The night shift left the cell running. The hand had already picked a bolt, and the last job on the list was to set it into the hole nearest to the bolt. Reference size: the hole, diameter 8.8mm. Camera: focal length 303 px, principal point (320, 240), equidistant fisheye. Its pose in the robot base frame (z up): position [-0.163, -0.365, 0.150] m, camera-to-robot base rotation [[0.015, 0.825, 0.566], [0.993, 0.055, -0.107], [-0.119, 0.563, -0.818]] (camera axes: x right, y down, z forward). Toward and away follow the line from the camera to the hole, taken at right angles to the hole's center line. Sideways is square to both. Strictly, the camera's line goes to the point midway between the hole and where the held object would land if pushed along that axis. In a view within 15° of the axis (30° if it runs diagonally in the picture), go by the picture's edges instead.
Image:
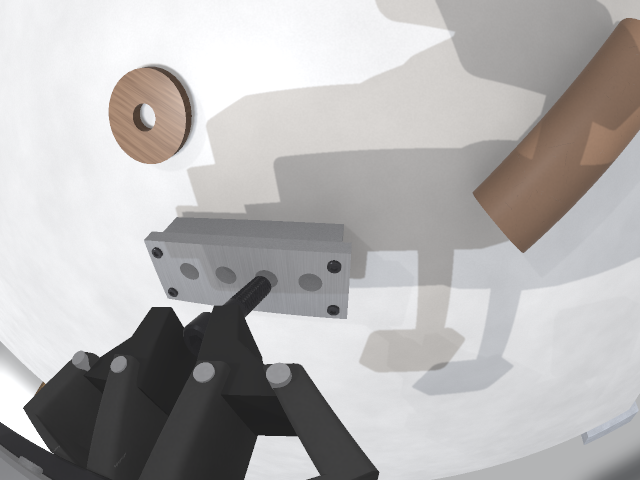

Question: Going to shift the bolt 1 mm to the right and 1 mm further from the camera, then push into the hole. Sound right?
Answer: No. That move goes the wrong way. Swing the bolt's tail end 16 degrees to the right and 10 degrees further from the camera, pivoting on its leading end. Move the bolt 1 mm to the right and 1 mm nearer to the camera. Then slide it straight in.
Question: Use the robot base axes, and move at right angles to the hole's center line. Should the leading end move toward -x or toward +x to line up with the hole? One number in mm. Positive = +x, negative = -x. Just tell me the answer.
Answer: -1
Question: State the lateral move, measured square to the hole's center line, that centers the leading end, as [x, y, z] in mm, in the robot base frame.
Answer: [-0.7, 1.0, 0.0]
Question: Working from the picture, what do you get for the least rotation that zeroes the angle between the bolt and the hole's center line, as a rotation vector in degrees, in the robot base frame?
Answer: [-11, 15, 0]
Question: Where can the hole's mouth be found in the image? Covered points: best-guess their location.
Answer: (266, 279)
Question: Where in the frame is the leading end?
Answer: (262, 285)
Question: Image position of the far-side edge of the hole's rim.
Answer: (263, 286)
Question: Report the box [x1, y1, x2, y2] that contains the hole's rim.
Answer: [255, 270, 277, 287]
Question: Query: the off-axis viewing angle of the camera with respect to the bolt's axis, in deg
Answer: 39 degrees
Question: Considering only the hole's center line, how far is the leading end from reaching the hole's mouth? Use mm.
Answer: 3 mm
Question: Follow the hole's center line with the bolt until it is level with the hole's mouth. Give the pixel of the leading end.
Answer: (264, 280)
